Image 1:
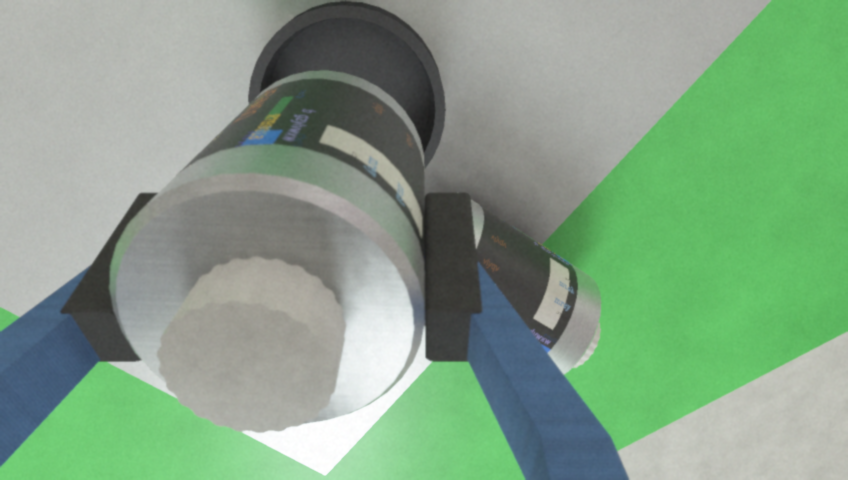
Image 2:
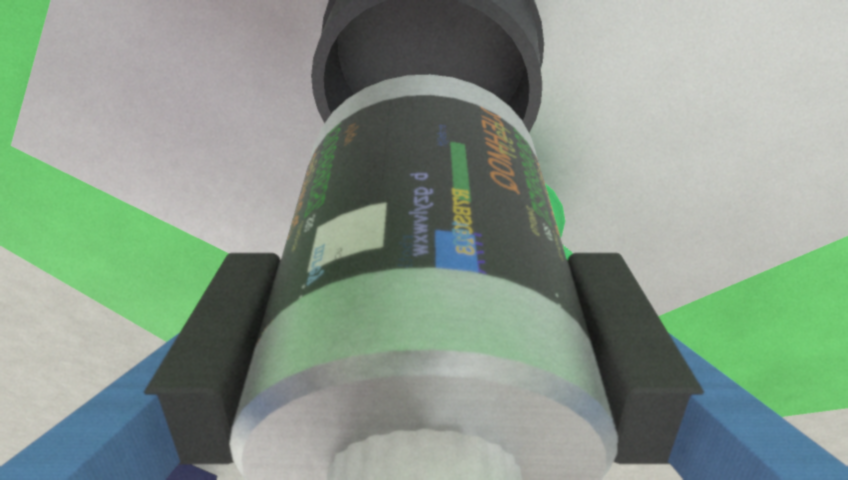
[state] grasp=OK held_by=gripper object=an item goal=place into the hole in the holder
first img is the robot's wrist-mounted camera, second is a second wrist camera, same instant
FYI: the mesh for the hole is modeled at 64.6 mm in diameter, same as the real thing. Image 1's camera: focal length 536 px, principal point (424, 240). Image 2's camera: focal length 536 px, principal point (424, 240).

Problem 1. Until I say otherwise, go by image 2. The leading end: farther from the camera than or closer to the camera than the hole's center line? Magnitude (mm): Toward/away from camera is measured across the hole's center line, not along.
Closer, 8 mm

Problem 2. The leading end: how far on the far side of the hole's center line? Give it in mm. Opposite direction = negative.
-8

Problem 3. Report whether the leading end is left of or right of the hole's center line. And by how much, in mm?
Right, 3 mm

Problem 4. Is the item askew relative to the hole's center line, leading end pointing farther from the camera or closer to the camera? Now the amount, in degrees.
Farther, 7.6°

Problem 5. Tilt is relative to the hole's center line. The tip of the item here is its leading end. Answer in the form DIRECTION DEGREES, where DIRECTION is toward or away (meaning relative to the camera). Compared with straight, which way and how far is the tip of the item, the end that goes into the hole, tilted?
away 7.6

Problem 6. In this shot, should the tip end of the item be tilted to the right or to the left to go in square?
It should be tilted to the right.

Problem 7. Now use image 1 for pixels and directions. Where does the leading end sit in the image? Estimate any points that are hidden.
(331, 164)

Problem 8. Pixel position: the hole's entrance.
(348, 111)

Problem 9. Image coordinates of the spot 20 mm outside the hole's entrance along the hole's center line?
(345, 121)

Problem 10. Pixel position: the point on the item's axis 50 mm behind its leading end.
(296, 250)

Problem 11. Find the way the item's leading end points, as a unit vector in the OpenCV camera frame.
[0.00, -0.50, 0.87]

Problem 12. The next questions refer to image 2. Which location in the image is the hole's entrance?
(425, 97)

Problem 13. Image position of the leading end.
(424, 176)

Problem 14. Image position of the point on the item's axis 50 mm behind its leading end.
(424, 338)

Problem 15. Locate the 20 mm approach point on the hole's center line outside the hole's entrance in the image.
(419, 137)

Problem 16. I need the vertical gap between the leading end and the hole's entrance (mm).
46 mm

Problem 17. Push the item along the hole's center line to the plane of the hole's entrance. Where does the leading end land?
(436, 76)

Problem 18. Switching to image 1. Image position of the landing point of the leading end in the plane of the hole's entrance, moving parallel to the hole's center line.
(340, 133)

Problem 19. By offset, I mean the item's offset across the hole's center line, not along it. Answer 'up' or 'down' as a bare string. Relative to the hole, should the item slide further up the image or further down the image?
up

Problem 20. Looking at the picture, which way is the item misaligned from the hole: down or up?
Down

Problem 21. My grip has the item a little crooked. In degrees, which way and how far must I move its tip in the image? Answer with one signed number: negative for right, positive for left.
4.8°
